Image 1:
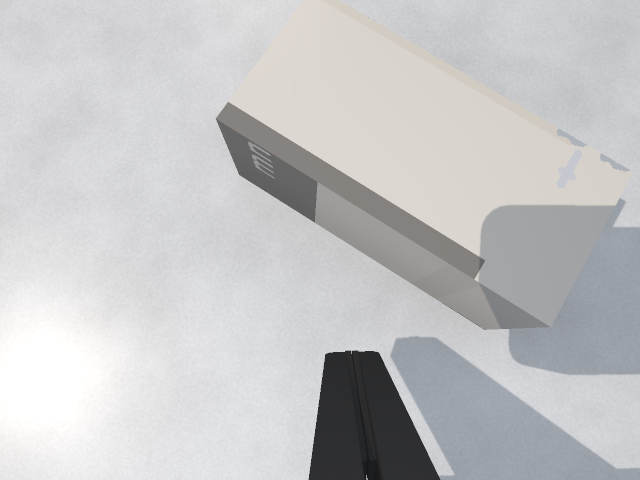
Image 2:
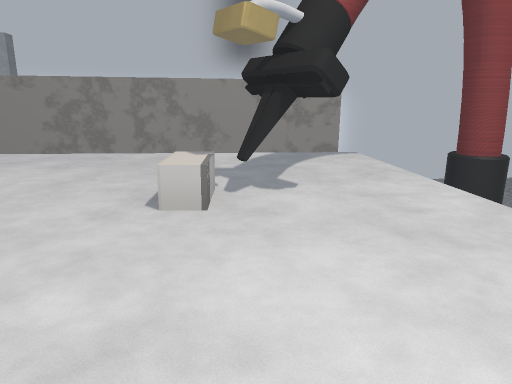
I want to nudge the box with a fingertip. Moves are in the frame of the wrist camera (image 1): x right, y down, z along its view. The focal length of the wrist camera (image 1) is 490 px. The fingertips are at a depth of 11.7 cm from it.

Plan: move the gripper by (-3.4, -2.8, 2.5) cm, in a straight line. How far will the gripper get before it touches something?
All the way

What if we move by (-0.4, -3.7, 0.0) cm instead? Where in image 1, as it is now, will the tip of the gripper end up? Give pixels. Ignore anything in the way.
(336, 207)

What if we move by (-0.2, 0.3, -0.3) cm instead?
(345, 377)

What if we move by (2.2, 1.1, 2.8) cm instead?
(417, 372)

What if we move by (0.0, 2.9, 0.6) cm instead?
(351, 468)

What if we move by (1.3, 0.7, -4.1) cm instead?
(454, 467)

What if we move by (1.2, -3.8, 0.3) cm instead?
(398, 200)
